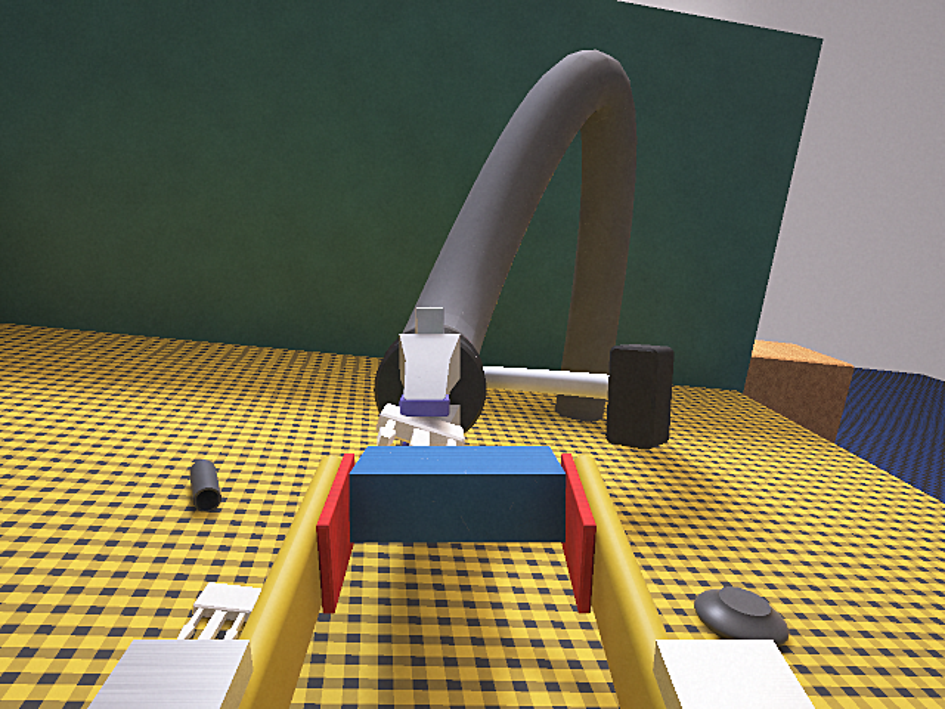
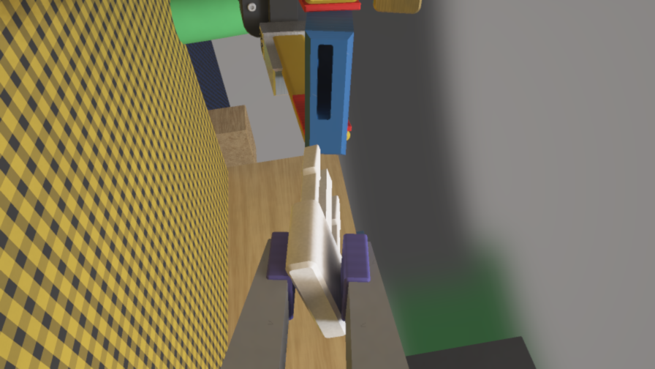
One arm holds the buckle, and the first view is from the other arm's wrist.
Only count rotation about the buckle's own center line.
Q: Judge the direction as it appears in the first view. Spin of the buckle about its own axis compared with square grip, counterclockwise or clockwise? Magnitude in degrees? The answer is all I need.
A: clockwise, 18 deg
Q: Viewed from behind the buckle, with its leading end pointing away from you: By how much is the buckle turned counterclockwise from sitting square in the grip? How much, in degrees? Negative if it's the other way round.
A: 18
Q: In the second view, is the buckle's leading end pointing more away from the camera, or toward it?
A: away
